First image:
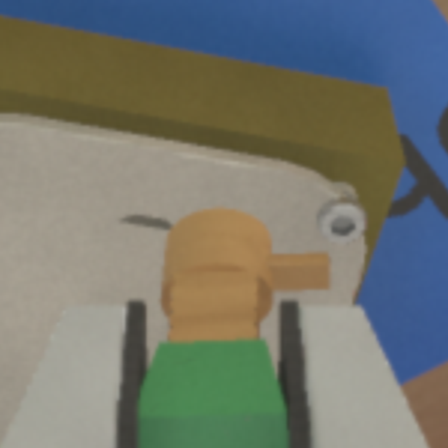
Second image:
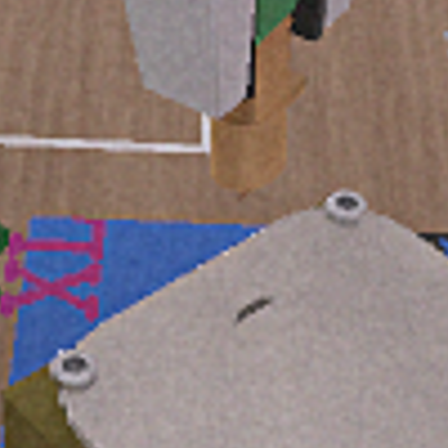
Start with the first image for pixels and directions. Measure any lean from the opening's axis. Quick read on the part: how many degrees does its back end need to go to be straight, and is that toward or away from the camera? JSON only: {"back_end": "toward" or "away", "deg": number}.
{"back_end": "away", "deg": 3}
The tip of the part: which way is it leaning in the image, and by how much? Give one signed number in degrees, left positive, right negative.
-2°
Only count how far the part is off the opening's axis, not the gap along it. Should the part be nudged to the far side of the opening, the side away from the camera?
Yes
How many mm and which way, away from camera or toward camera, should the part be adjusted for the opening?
8.4 mm away from the camera.
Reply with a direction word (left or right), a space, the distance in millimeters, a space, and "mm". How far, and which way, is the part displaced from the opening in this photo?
right 9.0 mm
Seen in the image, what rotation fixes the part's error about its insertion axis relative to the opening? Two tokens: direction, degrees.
clockwise 16
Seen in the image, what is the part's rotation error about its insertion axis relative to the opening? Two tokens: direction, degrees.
anticlockwise 16
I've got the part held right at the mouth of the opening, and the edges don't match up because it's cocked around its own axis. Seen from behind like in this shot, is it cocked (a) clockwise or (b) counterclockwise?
b
